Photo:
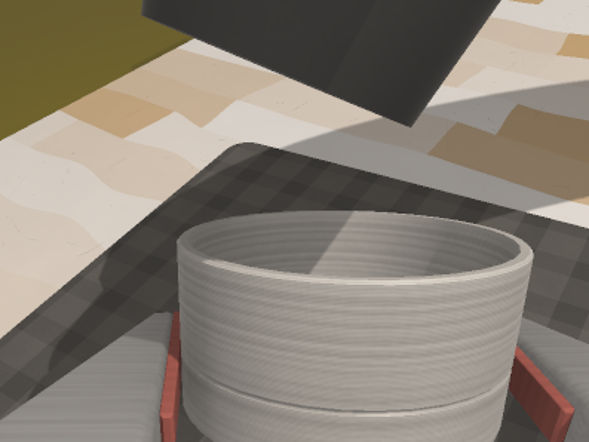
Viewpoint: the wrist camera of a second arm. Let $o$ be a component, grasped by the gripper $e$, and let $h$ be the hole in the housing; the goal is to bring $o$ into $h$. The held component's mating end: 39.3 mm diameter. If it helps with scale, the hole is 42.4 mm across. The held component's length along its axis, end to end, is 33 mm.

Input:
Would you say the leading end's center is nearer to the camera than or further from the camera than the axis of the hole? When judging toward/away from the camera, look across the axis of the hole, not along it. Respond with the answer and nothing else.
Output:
Further
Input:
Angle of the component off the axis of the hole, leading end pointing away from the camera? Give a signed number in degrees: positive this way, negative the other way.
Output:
+1
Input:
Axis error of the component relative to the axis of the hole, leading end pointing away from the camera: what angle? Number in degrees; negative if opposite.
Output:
+1
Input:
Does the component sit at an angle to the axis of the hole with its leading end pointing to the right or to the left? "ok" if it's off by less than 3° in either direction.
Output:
Left
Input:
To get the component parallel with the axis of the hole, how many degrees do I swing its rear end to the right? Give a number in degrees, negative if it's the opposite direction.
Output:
-21
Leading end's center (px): (278, 72)
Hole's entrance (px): (346, 236)
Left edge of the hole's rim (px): (190, 233)
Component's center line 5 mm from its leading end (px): (293, 34)
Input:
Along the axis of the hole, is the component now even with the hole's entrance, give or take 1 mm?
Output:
No
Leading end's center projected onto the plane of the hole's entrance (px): (274, 222)
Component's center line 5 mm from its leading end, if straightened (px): (279, 31)
